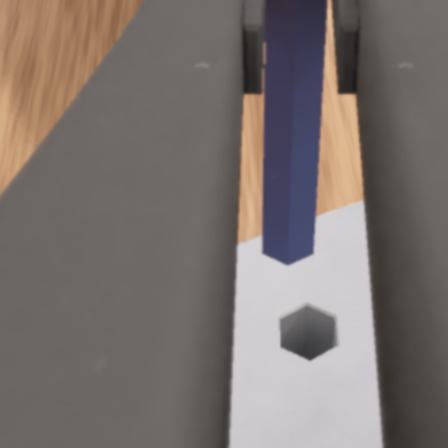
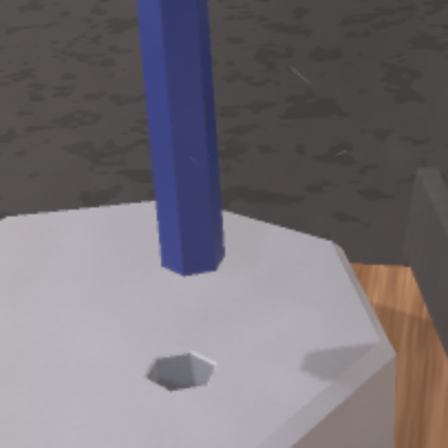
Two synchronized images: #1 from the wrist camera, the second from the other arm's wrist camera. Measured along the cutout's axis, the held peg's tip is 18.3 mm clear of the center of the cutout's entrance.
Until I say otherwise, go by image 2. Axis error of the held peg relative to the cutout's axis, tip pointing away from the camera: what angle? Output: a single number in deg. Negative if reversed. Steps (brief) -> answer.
If it were straight, the held peg would be seen about 62° from end-on
It's seen about 62° from end-on
Its top leans 62 - 62 = 0°
So: 0
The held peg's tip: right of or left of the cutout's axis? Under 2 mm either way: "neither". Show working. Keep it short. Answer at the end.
Tip at (193, 261), cutout at (180, 370)
Gap along the axis ≈ 18.3 mm
Pushed straight in, it lands at (200, 377)
Its miss has a component of 19.0 px right
Scale that way ≈ 7.25 px/mm
Offset = 19.0 / 7.25 = 2.6 mm
So: right
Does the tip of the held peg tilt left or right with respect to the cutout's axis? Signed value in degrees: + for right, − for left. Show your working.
Tip at (193, 261)
30 mm back along its center line: (175, 42)
If it were straight, that would be at (180, 42)
The difference has a component of 4.8 px left
At about 8.34 px/mm, that's 4.8 / 8.34 = 0.6 mm
Its top leans asin(0.6 / 30) = 1° that way, so its tip points right
So: 1
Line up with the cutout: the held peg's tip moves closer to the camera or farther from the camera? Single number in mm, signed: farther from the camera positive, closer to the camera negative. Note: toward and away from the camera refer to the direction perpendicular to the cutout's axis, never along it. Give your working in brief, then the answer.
Image 2: tip at (193, 261), cutout at (180, 370)
Image 1: tip at (287, 242), cutout at (308, 331)
Let g be the gap along the axis, d the offset away from image 2's camera, and s the offset to the right in image 2
s ≈ 2.6 mm
In image 2 it looks 14.1 mm out along the axis: 0.84 g + 0.55 d = 14.1
In image 1 it looks 11.8 mm out along the axis: 0.6 g - 0.75 d - 0.29 s = 11.8
Solving: g = 18.2 mm, d = -2.2 mm
So: 2.2
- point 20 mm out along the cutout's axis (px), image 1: (310, 240)
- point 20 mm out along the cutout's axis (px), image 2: (172, 243)
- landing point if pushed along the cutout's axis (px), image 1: (287, 324)
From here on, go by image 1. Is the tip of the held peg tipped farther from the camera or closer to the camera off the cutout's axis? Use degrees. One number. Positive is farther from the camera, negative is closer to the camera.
0
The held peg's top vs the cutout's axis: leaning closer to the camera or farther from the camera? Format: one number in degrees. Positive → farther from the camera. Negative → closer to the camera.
0
